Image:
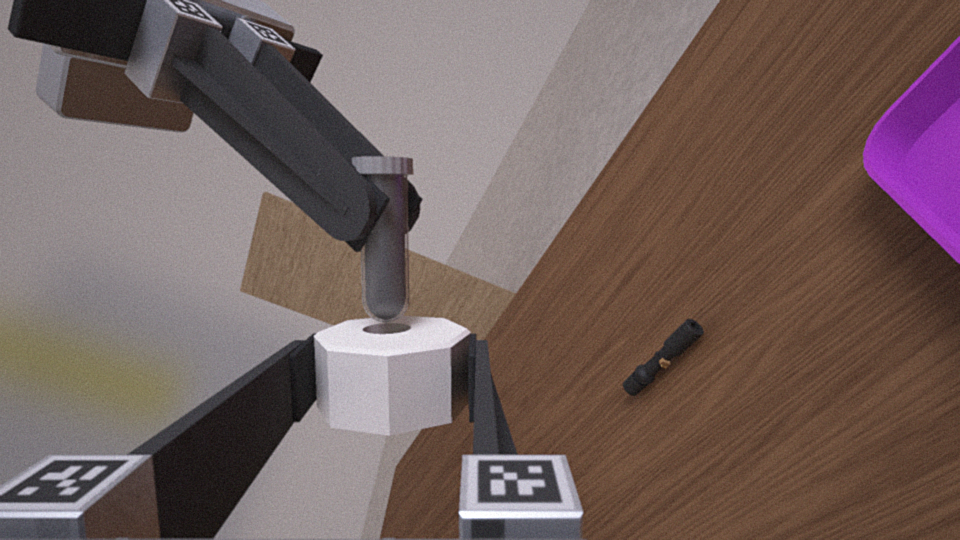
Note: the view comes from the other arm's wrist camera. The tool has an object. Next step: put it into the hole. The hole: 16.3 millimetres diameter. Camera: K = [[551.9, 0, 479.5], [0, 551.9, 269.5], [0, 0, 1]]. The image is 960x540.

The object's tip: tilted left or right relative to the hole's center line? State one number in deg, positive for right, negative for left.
-0.1
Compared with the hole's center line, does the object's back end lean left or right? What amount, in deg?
Right, 0.1°
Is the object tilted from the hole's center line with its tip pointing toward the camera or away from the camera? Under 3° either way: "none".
none
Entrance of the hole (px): (386, 328)
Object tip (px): (386, 321)
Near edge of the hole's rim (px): (387, 334)
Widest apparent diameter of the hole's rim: 49 px
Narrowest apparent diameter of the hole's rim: 11 px
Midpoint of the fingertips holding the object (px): (390, 225)
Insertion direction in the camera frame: [0.00, 0.99, 0.13]
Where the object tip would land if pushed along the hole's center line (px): (386, 328)
